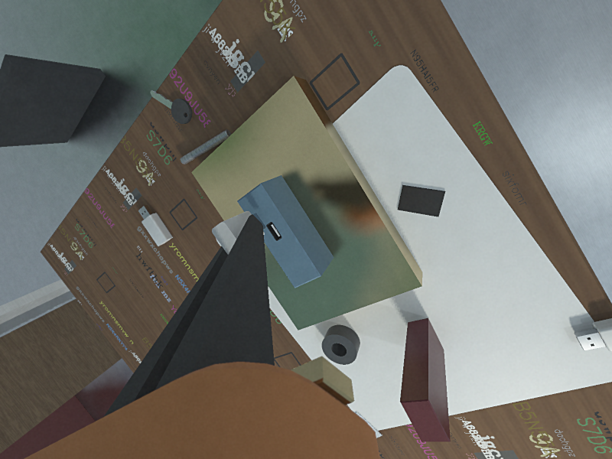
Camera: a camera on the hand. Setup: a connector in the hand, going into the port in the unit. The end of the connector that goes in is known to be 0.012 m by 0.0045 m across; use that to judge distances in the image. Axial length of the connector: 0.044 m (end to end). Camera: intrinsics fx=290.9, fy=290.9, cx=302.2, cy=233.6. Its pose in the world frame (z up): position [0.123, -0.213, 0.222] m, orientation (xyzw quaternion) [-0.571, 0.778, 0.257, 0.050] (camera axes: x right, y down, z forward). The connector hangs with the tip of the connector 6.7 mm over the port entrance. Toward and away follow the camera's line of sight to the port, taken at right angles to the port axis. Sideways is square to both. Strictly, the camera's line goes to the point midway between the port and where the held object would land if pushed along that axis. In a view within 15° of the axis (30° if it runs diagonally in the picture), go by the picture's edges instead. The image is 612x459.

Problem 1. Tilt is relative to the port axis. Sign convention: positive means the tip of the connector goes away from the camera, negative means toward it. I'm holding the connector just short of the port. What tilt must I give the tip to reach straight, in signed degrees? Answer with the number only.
-9
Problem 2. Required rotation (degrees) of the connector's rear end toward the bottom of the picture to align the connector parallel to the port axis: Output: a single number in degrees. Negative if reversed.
0
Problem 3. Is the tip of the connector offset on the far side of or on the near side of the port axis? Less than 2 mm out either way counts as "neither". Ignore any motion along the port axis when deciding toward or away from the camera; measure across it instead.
neither
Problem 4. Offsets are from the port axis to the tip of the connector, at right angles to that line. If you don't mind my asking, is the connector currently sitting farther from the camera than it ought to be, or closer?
farther
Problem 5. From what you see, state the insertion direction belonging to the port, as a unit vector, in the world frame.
[0.00, 0.00, -1.00]
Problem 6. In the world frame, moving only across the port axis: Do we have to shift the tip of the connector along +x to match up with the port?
no
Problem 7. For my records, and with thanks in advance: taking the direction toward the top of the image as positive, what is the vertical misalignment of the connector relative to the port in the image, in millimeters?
+11.2 mm
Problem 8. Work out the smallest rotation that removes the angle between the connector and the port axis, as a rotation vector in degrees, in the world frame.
[-9, -3, 0]
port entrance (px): (274, 231)
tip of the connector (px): (258, 221)
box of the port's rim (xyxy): [266, 222, 281, 240]
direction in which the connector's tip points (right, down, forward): [0.25, -0.26, 0.93]
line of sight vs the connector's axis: 26°
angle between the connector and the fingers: 23°
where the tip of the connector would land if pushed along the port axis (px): (263, 218)
